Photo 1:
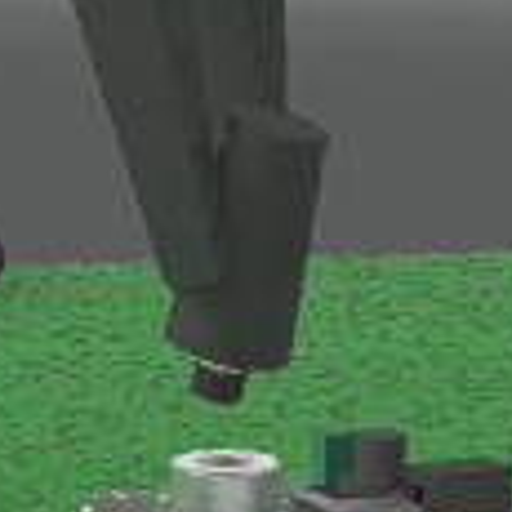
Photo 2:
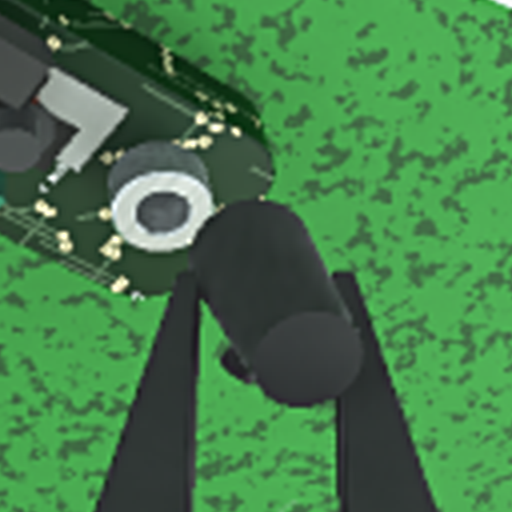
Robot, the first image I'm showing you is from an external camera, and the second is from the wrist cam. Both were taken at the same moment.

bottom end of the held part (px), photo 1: (215, 393)
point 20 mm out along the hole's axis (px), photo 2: (182, 333)
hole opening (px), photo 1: (225, 460)
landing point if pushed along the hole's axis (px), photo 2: (228, 190)
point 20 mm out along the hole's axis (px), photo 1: (225, 272)
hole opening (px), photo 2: (163, 214)
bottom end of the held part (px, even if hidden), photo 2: (240, 237)

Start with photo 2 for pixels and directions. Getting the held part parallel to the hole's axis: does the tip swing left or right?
right

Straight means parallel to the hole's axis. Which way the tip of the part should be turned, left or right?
It should be turned to the right.

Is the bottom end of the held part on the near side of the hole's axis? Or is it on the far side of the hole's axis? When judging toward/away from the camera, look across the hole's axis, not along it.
near side

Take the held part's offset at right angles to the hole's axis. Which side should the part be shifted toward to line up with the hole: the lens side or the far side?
the far side

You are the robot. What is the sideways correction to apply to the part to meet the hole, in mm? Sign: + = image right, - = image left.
-7.9 mm
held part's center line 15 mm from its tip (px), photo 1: (248, 255)
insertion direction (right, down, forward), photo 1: [-0.02, 0.95, 0.31]

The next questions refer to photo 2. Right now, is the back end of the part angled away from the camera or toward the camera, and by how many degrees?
Toward the camera, 16 degrees
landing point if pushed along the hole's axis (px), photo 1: (215, 476)

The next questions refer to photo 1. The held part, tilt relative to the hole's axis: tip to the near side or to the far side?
far side

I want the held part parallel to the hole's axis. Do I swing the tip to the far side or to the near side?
near side

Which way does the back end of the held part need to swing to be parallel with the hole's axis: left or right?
left
